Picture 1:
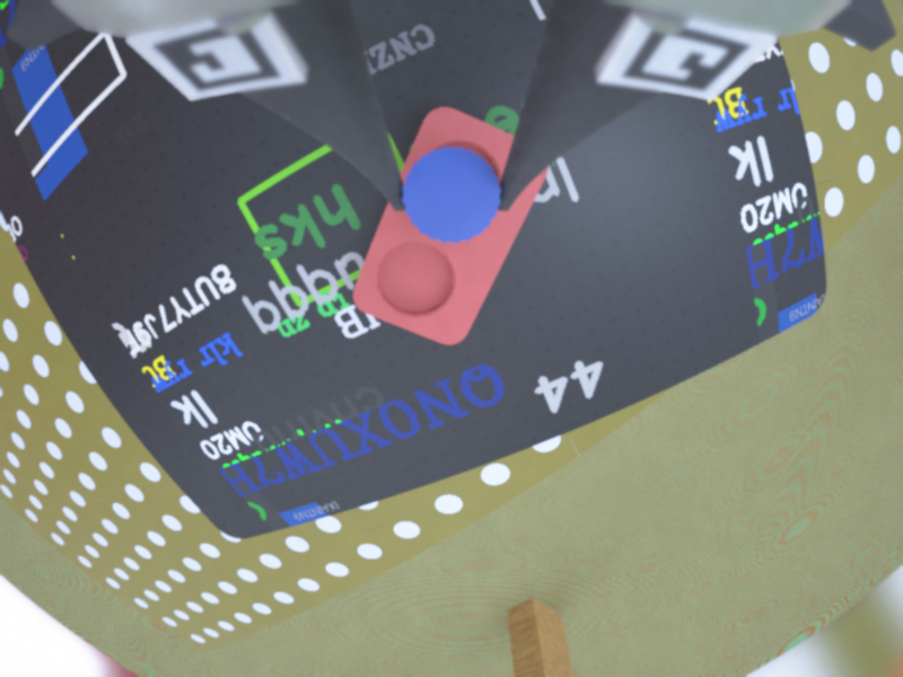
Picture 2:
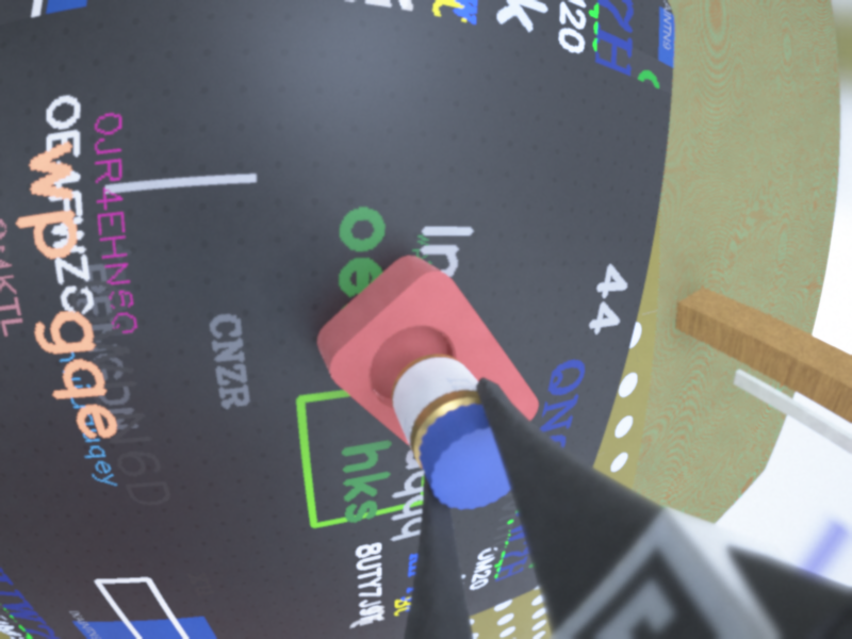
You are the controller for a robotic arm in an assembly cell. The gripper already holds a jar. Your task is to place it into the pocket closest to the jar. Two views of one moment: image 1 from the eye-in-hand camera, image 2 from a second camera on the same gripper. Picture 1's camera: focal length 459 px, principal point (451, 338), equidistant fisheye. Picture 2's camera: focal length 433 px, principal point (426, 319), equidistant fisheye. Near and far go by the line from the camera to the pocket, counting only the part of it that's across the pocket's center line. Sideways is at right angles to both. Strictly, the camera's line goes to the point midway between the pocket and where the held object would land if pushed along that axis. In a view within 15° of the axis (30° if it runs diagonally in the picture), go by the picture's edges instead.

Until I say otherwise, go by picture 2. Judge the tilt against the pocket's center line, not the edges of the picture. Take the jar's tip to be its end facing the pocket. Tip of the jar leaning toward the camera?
No
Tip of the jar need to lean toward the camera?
Yes
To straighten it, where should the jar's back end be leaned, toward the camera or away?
It should be leaned away from the camera.
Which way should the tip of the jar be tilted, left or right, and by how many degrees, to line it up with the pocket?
Left, 5 degrees
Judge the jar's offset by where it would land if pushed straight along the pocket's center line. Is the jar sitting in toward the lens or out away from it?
out
